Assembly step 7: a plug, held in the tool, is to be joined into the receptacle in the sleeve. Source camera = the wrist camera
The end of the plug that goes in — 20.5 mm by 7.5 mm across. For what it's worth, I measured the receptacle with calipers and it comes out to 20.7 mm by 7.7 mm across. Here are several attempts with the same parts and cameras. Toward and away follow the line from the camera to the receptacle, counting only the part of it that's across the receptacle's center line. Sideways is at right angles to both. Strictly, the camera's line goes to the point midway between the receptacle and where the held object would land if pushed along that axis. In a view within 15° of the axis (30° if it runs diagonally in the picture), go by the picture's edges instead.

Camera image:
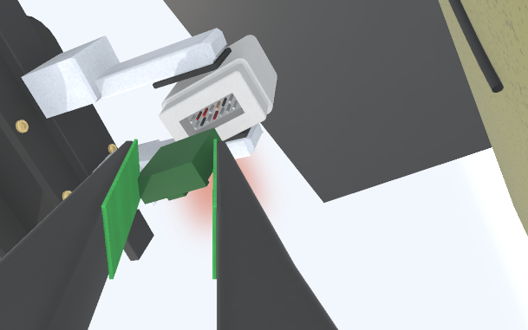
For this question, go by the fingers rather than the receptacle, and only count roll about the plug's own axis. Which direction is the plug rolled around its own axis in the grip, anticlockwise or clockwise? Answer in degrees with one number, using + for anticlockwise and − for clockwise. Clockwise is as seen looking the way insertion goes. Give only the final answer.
30.8

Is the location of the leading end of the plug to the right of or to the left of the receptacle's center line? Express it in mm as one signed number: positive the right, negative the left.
-1.3

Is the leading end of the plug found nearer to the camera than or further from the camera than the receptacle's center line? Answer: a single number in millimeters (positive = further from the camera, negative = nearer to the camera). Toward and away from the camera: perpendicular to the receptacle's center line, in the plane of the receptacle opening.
5.2

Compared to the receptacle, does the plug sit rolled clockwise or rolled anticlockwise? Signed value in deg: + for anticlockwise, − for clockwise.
-3.1
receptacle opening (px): [211, 117]

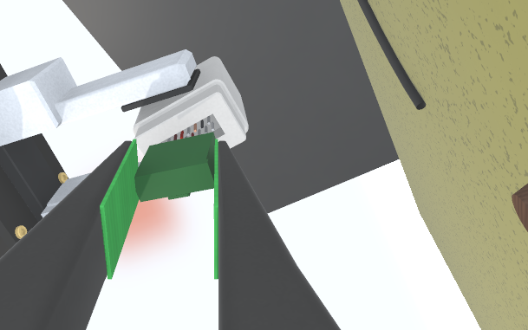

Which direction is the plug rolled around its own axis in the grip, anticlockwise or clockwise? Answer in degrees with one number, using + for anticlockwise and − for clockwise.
16.3

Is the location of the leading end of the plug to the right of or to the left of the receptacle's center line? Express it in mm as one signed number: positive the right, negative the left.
-1.4

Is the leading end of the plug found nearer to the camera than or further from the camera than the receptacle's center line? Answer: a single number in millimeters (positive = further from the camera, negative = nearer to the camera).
1.1

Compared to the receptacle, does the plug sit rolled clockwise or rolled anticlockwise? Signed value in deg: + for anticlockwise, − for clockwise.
-13.6
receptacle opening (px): [190, 139]

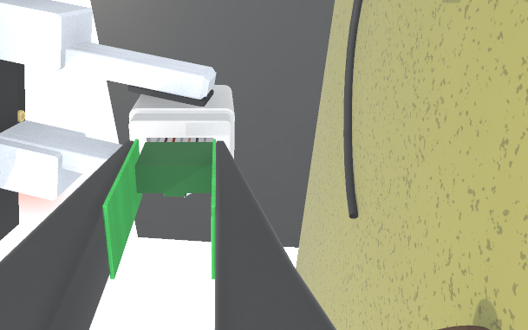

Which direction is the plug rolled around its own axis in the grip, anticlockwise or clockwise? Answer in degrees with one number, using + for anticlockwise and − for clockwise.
0.0

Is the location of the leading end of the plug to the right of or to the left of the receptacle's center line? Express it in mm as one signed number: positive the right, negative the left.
0.0

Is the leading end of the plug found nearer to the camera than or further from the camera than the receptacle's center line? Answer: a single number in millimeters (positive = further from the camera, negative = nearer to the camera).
0.0

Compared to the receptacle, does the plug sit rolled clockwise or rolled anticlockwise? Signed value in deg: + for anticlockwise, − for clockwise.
0.0
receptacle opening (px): [180, 149]

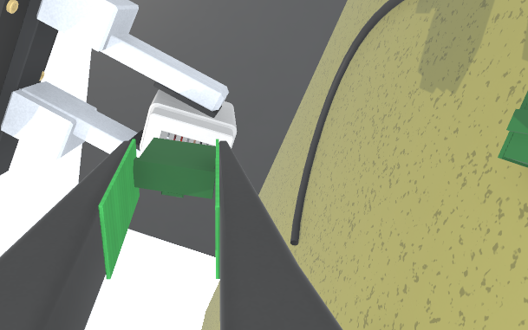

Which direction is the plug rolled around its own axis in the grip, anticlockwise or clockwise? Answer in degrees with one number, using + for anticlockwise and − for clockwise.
-6.2

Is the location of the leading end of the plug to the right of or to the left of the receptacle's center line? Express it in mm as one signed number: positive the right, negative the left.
0.3

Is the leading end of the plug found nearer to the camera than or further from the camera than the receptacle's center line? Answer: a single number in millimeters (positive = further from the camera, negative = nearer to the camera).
-8.3

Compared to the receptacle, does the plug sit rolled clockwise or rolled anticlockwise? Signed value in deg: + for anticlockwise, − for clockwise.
10.8
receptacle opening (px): [186, 147]

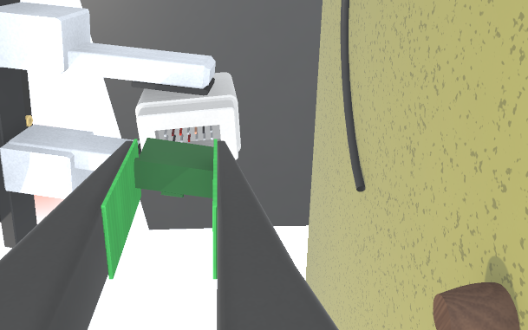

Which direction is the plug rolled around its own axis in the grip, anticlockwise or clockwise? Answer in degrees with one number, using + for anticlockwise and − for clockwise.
-8.6

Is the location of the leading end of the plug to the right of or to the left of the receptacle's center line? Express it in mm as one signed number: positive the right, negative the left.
-2.3

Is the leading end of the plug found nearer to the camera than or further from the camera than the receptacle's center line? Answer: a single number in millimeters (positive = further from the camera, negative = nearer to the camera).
1.6

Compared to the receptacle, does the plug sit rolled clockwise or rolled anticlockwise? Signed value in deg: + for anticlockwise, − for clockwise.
-13.6
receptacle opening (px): [188, 139]

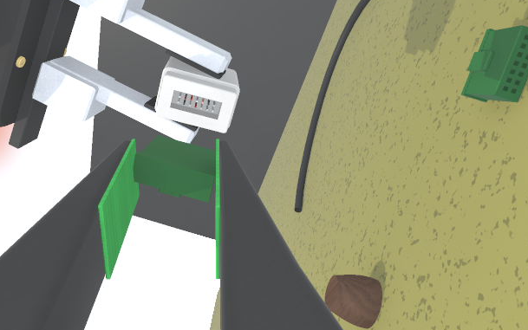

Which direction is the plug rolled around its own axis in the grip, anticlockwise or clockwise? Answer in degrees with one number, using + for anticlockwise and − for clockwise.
-13.0

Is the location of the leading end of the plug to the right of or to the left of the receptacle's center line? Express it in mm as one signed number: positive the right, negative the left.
0.0

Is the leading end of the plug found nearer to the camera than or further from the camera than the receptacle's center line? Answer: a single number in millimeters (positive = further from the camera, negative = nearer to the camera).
0.0

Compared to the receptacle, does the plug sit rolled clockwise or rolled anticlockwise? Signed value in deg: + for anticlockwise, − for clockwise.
2.2
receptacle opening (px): [196, 105]

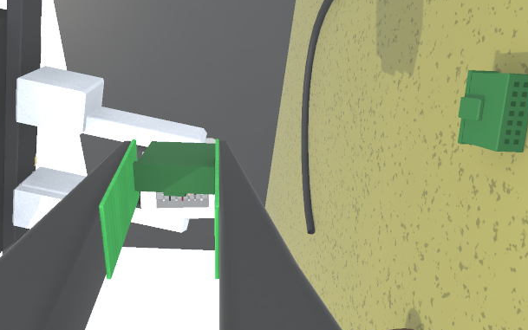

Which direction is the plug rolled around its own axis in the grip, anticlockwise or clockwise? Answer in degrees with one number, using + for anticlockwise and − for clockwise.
0.0

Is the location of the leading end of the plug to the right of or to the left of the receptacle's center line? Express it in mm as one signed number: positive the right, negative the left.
2.0

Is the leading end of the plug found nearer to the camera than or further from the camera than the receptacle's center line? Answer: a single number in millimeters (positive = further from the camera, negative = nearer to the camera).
-31.4

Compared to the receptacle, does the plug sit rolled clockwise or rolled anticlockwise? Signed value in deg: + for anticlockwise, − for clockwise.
1.7
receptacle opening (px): [182, 198]
